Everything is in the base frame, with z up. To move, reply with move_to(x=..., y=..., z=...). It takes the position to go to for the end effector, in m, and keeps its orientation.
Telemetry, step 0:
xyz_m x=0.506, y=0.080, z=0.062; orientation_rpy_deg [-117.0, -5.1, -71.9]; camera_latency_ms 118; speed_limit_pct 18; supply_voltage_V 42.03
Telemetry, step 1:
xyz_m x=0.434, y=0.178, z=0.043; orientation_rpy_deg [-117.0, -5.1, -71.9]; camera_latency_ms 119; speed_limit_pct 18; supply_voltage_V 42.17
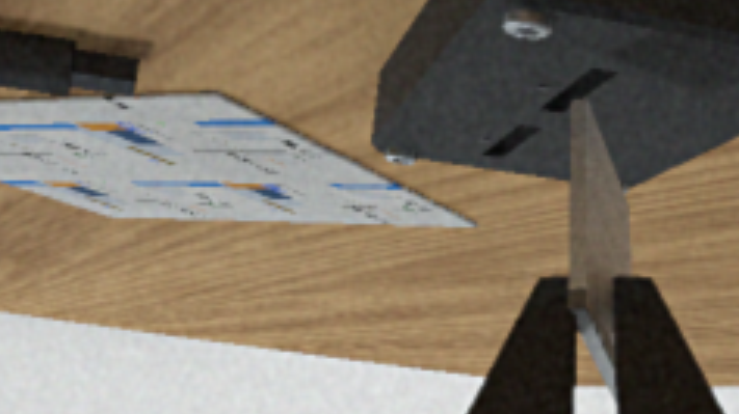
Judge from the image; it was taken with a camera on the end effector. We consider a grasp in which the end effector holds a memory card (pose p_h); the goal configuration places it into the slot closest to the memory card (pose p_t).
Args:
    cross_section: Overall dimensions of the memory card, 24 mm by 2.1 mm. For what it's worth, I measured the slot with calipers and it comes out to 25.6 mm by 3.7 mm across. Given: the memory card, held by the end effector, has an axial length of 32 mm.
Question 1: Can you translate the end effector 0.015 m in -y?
move_to(x=0.434, y=0.163, z=0.043)
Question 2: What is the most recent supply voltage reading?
42.17 V
